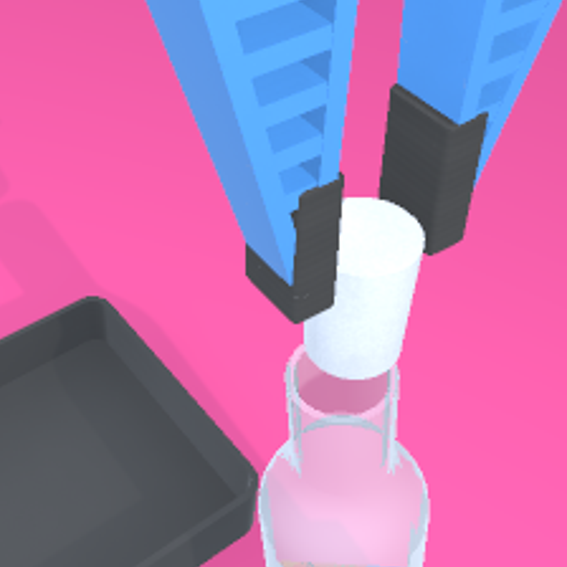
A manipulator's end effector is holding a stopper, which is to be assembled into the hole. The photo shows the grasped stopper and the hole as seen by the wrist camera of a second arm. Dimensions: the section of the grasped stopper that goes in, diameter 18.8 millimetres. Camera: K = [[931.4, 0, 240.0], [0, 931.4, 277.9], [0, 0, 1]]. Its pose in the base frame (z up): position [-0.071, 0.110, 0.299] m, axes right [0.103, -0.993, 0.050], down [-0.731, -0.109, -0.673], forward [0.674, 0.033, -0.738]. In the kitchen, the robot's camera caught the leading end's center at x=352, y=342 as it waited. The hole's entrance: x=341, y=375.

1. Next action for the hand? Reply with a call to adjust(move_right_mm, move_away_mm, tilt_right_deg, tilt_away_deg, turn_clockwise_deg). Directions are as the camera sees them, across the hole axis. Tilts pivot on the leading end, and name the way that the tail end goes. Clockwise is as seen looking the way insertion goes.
adjust(-2.0, 3.5, -4, -3, 0)
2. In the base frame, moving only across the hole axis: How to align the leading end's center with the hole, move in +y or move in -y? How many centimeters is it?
+y, 0.21 cm
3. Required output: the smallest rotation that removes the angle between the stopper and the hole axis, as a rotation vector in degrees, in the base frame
[-4, -3, 0]
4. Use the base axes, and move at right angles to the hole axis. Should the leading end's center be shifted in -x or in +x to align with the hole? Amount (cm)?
+x, 0.35 cm
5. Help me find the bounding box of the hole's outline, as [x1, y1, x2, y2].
[293, 337, 390, 415]
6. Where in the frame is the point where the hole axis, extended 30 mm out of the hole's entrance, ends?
x=340, y=271
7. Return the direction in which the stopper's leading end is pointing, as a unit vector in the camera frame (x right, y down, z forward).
[0.01, 0.72, 0.70]
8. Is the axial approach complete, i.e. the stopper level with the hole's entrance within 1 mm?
No
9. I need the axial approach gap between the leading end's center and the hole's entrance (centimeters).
1.48 cm
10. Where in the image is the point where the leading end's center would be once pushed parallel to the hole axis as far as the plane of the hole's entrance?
x=352, y=390
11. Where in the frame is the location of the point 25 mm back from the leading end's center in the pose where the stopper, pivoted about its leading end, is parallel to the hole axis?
x=352, y=246
